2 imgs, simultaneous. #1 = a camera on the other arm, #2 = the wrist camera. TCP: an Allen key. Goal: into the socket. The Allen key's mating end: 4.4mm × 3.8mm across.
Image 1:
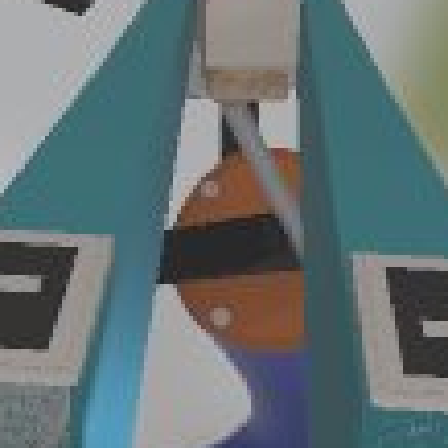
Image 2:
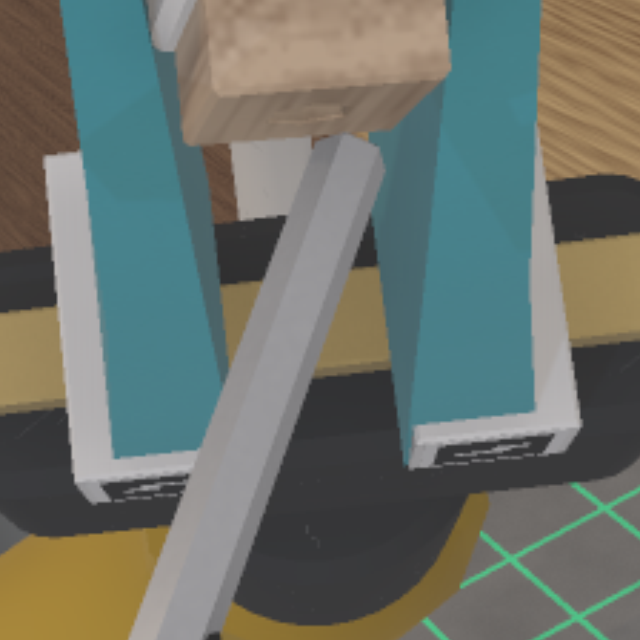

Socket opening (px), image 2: (309, 114)
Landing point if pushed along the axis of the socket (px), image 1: (231, 86)
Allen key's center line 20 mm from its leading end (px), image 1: (268, 173)
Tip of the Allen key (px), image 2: (352, 152)
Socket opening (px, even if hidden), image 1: (243, 89)

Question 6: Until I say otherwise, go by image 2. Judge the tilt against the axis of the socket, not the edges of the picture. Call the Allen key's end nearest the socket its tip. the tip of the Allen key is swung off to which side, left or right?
right

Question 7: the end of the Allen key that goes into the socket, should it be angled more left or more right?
left
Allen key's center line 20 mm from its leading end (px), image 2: (244, 445)
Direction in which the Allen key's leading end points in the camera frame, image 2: [0.37, -0.85, 0.39]
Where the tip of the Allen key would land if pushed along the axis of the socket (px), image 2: (347, 105)

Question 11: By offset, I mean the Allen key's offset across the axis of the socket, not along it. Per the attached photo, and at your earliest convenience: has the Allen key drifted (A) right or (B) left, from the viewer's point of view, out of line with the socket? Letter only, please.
A

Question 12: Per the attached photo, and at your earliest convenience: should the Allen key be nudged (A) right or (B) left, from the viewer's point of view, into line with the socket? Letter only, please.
B

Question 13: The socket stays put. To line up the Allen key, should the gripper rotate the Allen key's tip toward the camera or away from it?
Rotate the tip 26° toward the camera.
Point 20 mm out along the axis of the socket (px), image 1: (239, 195)
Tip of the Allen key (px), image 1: (230, 101)

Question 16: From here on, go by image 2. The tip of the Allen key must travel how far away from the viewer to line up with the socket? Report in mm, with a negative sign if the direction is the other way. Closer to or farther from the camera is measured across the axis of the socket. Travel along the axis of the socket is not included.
1

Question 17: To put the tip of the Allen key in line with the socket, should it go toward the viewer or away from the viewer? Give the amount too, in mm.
1 mm away
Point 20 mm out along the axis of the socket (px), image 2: (341, 451)
